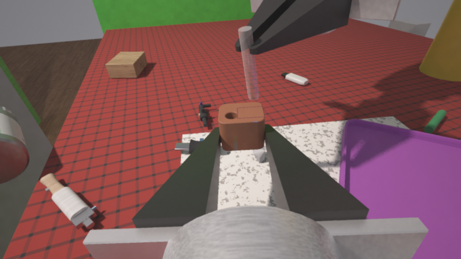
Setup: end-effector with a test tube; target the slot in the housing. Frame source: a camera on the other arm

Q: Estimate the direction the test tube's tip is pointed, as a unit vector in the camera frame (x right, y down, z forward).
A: [0.18, 0.71, 0.68]
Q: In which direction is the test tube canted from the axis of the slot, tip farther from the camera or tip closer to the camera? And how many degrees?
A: 7° farther
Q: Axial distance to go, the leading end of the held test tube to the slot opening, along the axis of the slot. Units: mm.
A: 1 mm
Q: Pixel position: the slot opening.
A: [231, 115]
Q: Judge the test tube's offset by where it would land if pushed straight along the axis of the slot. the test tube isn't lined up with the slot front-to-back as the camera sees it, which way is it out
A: back, away from the camera
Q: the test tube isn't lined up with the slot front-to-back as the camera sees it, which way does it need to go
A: forward, toward the camera
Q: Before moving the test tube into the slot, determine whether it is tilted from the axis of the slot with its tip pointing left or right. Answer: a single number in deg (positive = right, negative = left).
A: 6
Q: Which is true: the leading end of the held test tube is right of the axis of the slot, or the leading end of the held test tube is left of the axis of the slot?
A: Right
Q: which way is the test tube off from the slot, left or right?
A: right
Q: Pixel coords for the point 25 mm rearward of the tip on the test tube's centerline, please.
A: [249, 67]
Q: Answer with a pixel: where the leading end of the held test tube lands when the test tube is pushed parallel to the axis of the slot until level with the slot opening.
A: [253, 98]
